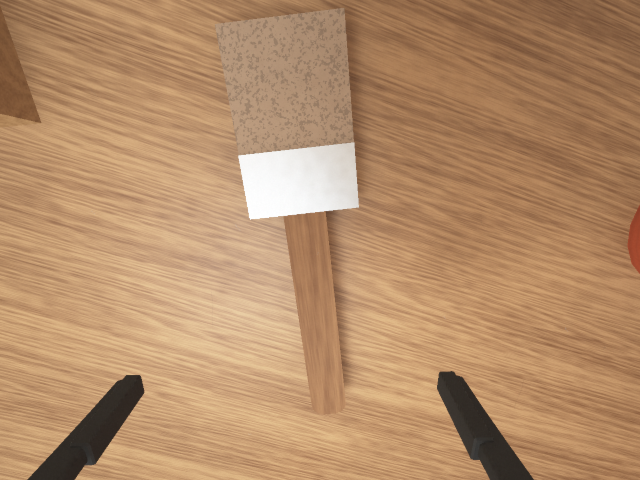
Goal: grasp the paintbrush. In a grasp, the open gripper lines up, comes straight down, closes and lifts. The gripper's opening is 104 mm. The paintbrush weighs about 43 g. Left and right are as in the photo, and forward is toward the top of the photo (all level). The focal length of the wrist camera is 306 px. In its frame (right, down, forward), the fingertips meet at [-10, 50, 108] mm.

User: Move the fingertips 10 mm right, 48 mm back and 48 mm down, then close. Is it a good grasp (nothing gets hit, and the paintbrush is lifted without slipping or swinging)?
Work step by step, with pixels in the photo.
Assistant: Open fingertips: [224, 388] and [413, 386]
Their height above the table: 3 mm
Way in: clear.
The fingers overlap it by 9 mm from their tips.
Width at the pads: 18 mm
Once gripped, the pads press on it head-on.
Weight: about 43 g
Center of mass: [305, 212], 100 mm horizontally from the middle of where it's gripped
The pads can hold that.
Answer: Yes.

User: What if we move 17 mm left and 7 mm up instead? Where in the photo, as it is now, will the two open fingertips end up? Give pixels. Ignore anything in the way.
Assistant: [80, 399] and [393, 395]

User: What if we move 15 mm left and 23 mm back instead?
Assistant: [113, 433] and [390, 429]

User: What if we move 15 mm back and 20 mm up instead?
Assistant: [117, 470] and [455, 466]
